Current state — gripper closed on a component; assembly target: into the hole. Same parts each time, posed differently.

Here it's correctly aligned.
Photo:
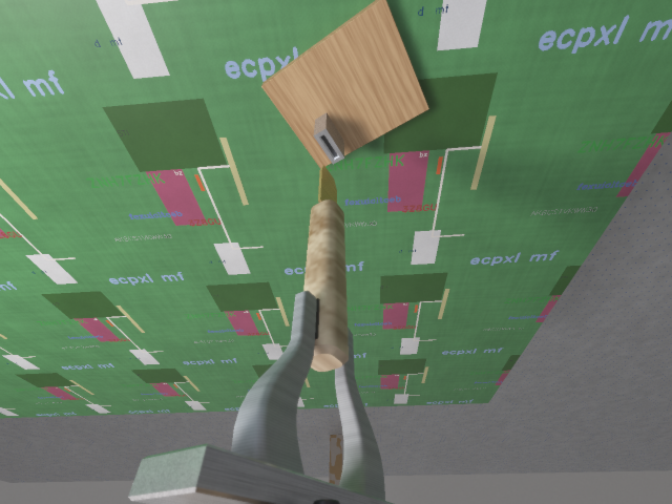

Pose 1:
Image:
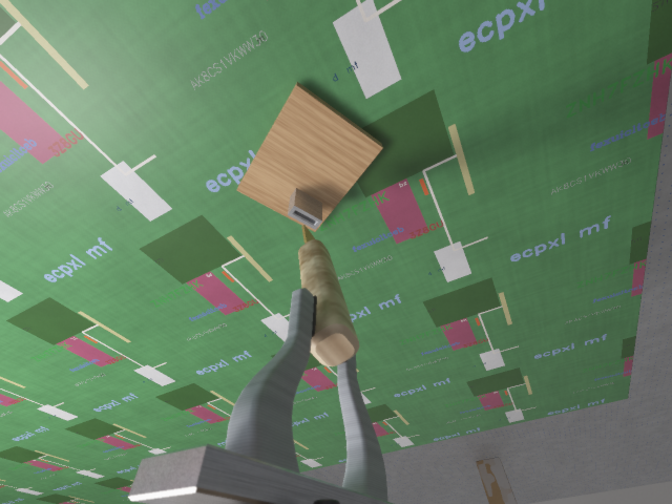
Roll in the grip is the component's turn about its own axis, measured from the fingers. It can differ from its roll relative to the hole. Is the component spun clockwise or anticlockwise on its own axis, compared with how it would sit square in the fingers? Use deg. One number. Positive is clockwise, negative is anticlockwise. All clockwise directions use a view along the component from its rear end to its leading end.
2
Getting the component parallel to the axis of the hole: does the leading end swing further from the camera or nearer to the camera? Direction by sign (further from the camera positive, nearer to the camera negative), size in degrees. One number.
-18
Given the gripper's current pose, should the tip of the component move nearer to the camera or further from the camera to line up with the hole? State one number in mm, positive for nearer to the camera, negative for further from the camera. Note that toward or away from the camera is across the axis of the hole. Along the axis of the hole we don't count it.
-5.0
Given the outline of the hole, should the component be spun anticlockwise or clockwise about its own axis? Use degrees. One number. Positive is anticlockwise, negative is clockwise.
23
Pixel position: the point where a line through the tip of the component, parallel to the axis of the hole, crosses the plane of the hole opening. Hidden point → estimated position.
(309, 212)

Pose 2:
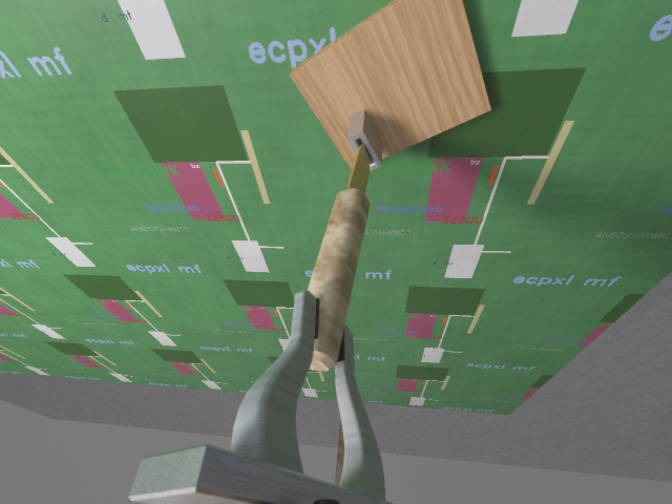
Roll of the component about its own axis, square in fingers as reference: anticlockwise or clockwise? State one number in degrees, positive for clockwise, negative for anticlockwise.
8
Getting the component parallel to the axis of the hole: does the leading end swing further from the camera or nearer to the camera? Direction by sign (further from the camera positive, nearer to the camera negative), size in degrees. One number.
4
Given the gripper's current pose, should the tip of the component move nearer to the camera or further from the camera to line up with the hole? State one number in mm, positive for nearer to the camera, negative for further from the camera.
-0.3
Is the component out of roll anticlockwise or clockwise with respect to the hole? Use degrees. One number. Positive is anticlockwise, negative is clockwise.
-8
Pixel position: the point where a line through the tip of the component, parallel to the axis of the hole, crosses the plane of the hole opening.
(366, 152)

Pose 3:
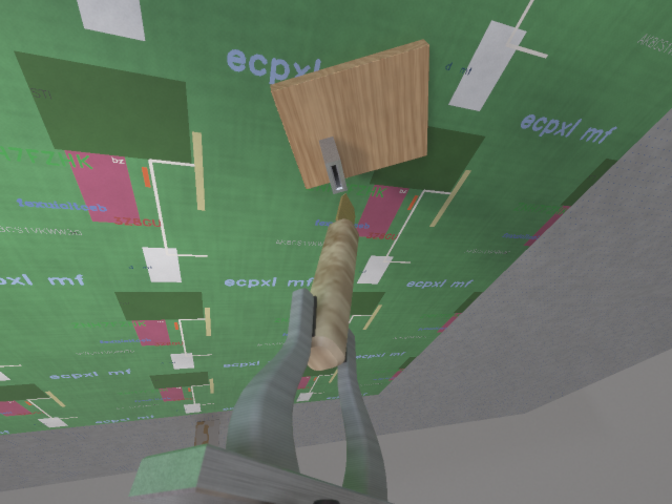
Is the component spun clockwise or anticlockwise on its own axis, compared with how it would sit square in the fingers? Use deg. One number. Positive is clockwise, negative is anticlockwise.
2
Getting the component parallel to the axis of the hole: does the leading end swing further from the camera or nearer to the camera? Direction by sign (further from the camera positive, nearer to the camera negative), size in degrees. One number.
-19
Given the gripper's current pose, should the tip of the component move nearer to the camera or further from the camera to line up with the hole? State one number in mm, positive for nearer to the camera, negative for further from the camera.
13.6
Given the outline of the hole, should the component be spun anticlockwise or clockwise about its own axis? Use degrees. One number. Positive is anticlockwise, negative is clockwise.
-17
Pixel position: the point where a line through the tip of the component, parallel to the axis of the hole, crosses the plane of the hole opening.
(347, 193)

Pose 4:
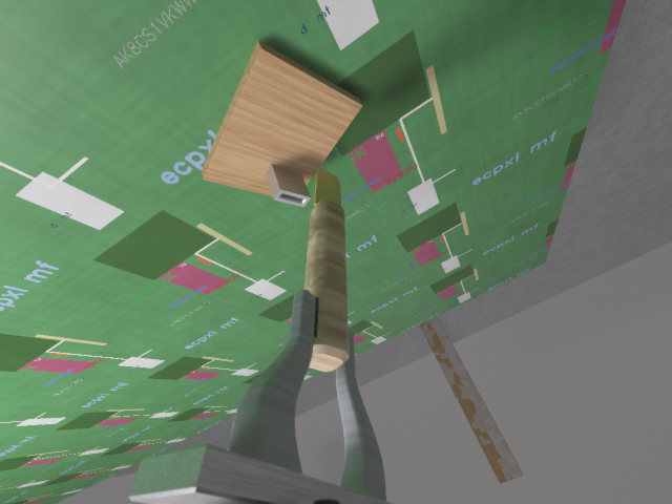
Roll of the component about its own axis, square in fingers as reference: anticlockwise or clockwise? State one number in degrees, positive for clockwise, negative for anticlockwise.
-25
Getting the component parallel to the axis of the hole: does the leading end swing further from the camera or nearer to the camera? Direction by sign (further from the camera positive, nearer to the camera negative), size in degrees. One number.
-16
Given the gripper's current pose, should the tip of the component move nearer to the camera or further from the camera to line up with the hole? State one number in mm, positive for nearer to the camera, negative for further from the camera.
-19.5
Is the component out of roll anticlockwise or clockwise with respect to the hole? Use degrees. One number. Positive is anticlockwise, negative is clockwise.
1
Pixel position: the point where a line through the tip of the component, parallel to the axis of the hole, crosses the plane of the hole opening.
(323, 160)

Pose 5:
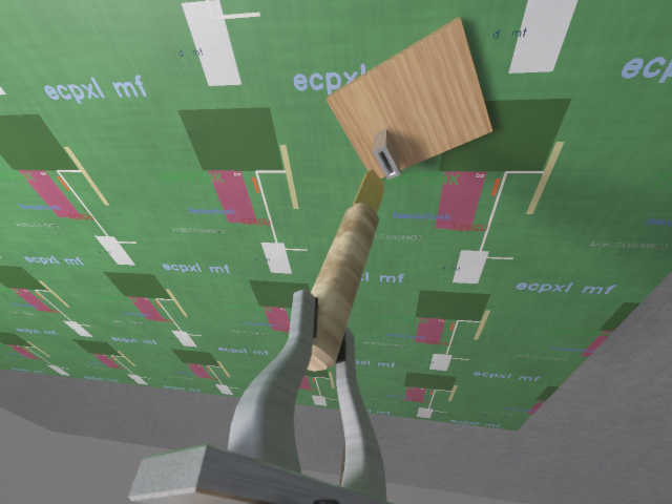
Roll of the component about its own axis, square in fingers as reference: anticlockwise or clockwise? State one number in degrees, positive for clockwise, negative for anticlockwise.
-11
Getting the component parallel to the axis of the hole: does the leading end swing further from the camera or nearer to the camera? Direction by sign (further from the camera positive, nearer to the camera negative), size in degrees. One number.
0
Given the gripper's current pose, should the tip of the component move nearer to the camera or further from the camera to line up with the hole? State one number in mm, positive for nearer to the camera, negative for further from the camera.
-8.4
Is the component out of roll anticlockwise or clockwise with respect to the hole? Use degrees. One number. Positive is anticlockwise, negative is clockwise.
10
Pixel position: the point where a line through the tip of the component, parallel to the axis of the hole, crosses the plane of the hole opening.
(379, 150)
